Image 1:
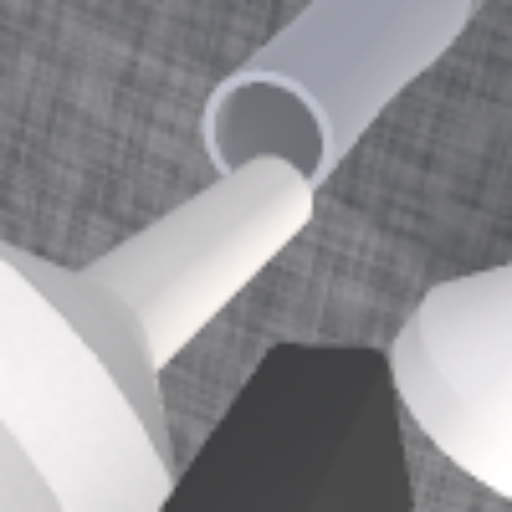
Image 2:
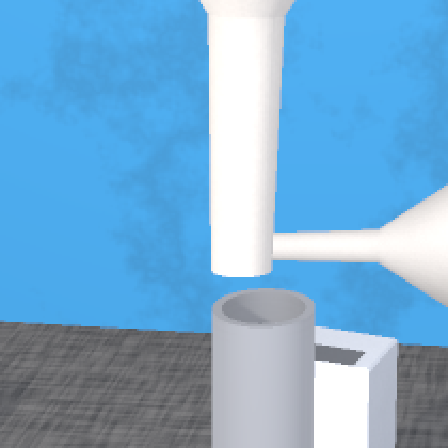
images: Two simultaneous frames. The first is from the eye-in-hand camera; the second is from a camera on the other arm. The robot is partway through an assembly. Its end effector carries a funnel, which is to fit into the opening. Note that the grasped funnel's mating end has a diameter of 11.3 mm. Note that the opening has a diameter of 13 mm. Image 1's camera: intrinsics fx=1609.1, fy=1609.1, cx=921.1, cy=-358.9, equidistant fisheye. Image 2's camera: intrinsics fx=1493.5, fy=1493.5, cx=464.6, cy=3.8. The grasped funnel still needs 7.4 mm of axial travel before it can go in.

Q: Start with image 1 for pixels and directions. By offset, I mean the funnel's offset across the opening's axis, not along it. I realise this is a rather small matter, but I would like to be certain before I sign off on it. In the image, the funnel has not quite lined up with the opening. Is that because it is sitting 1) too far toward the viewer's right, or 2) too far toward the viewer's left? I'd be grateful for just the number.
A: 1

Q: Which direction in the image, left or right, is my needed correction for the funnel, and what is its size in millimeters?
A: Left, 3 mm

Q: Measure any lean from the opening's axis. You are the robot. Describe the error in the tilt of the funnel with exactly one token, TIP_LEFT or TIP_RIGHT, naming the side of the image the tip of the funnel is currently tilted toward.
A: TIP_RIGHT

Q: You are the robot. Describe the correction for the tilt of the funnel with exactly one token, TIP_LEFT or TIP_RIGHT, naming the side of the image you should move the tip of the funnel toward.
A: TIP_LEFT

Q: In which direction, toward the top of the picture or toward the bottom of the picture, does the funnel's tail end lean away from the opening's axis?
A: up

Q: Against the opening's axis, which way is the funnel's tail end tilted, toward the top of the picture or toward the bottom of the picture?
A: up

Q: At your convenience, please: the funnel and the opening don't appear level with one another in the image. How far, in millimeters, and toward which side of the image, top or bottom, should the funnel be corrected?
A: Toward the top, 4 mm

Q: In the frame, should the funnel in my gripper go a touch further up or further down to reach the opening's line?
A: up
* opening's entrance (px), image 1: (267, 137)
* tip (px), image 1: (274, 195)
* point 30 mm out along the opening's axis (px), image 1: (168, 241)
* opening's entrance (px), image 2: (263, 307)
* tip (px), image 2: (241, 269)
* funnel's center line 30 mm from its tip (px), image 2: (245, 72)
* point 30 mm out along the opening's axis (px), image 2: (265, 119)
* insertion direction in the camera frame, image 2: [-0.03, 0.98, 0.18]
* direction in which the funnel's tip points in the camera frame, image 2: [-0.03, 1.00, 0.08]
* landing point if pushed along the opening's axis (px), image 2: (241, 316)
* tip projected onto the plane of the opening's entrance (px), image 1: (294, 171)

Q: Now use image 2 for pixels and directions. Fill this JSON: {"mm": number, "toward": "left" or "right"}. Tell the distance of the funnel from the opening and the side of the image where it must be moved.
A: {"mm": 3, "toward": "right"}

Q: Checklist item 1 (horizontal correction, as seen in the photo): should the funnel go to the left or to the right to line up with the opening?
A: Right
